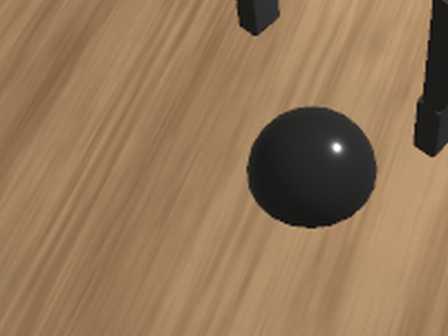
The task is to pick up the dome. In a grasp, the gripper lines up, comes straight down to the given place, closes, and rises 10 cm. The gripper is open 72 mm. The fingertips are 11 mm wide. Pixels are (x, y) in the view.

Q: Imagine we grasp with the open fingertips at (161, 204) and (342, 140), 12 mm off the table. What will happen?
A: A finger hits the dome on the way in.
